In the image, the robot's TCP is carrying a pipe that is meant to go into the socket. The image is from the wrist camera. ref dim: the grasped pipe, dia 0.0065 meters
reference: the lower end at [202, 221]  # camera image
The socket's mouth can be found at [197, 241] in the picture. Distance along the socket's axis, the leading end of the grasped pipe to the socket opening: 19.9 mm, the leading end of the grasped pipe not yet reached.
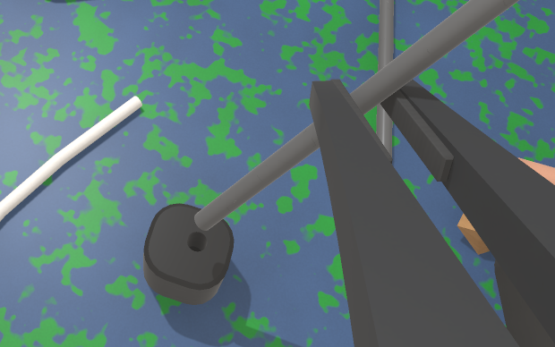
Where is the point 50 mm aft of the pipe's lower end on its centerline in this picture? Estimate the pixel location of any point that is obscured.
[308, 140]
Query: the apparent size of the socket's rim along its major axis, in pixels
20 px
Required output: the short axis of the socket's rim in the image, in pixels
19 px
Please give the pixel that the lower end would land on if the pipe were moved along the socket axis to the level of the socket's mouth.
[197, 239]
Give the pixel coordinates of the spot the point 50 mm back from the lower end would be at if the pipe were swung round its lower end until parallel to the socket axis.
[219, 158]
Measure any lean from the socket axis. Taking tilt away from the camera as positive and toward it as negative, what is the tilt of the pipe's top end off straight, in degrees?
+22°
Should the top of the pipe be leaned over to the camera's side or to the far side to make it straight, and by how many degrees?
To the camera's side, 22 degrees.
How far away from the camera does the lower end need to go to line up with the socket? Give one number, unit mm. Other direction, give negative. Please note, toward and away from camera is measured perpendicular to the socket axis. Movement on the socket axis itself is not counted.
-0.6
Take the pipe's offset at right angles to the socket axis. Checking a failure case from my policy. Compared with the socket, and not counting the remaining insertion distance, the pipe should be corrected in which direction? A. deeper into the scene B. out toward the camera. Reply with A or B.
B
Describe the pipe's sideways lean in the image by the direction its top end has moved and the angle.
Right, 27°
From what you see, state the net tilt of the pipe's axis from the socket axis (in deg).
34 degrees
